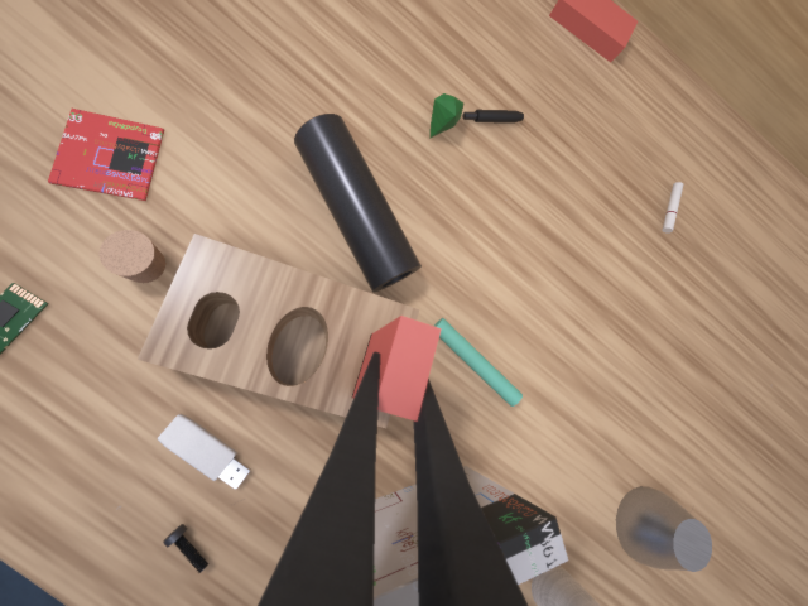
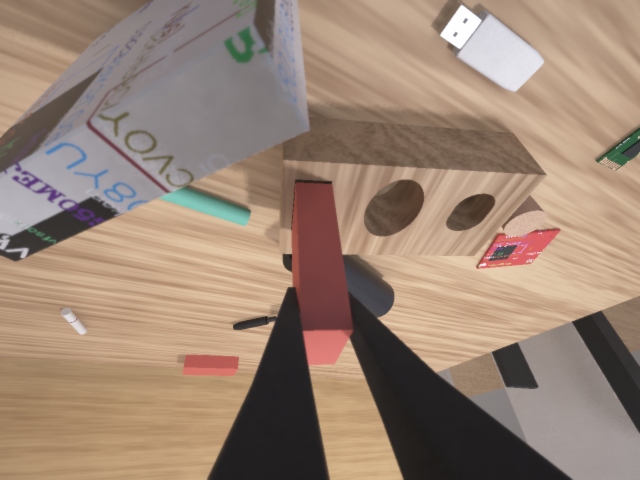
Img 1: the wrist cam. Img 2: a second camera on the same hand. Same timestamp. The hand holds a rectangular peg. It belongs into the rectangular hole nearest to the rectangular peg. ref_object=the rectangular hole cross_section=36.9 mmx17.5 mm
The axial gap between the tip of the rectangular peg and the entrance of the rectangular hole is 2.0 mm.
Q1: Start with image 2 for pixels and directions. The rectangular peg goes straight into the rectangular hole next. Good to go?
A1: Yes. It's lined up and straight, so push it straight in.
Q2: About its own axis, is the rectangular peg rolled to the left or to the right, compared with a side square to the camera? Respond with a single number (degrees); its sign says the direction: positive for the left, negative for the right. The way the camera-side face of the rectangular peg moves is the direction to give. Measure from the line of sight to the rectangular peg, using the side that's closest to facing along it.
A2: -9
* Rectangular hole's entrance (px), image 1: (376, 369)
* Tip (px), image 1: (376, 369)
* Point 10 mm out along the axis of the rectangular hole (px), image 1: (379, 369)
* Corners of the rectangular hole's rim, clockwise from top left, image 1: (371, 333), (400, 342), (381, 406), (351, 397)
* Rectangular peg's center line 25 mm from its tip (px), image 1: (385, 369)
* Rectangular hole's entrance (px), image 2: (309, 207)
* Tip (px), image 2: (310, 210)
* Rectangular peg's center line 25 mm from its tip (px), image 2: (313, 250)
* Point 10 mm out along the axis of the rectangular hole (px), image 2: (311, 222)
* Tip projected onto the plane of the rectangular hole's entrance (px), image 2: (309, 207)
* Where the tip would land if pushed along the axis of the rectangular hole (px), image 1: (376, 369)
